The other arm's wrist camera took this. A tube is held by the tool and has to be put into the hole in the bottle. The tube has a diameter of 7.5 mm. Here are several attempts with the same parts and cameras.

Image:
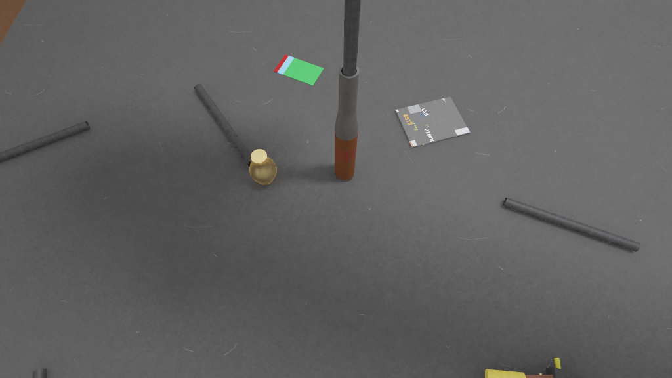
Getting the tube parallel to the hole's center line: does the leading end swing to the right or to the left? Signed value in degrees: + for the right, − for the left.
-0.2
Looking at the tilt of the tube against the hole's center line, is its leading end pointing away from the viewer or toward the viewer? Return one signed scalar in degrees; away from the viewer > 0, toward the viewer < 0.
0.1
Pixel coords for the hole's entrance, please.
(349, 70)
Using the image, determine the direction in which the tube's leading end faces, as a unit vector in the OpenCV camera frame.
[0.00, 0.46, 0.89]

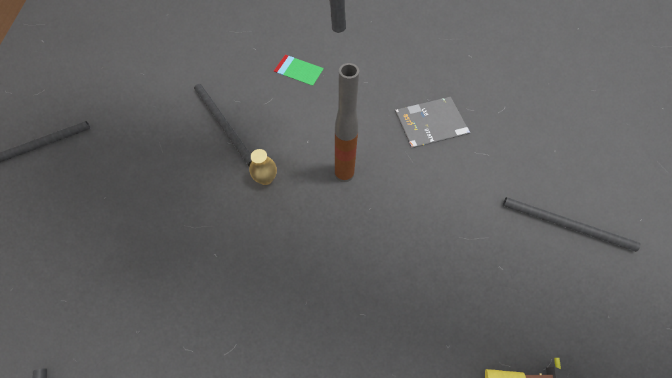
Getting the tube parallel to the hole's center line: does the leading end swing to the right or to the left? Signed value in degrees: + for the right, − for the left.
-3.4
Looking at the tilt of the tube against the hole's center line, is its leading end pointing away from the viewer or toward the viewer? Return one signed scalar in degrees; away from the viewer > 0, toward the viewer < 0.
0.7
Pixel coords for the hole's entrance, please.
(349, 70)
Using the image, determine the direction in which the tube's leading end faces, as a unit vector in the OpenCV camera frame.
[0.06, 0.45, 0.89]

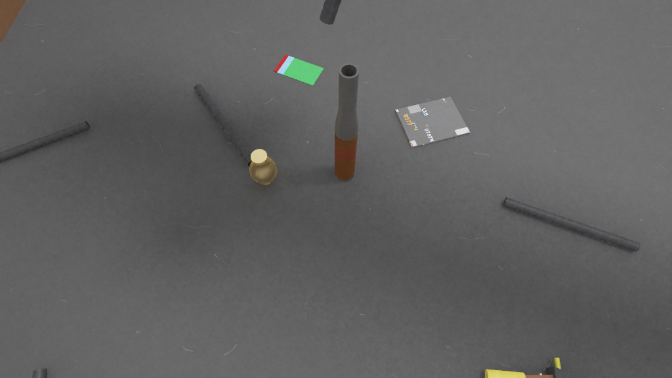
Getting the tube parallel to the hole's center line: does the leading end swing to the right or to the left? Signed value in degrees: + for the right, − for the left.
17.9
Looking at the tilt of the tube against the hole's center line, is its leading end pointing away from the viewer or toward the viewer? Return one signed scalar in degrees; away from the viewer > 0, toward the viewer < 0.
-11.1
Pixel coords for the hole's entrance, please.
(349, 70)
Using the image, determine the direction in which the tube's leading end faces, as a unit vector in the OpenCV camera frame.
[-0.31, 0.59, 0.75]

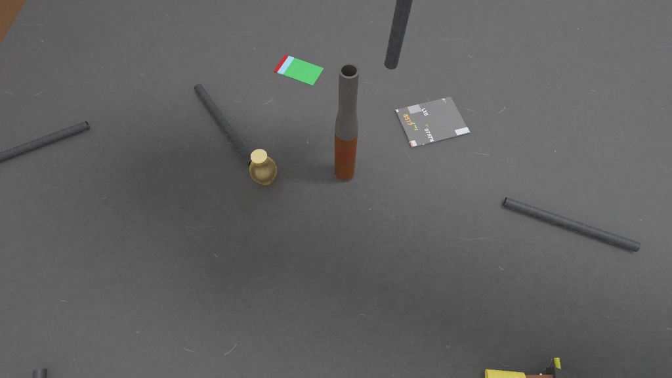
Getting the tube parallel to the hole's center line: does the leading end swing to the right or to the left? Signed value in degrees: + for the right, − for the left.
1.6
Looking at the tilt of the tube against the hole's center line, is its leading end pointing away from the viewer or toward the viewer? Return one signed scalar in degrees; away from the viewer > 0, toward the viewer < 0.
2.0
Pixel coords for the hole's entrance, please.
(349, 70)
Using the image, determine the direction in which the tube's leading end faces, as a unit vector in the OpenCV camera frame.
[-0.03, 0.42, 0.91]
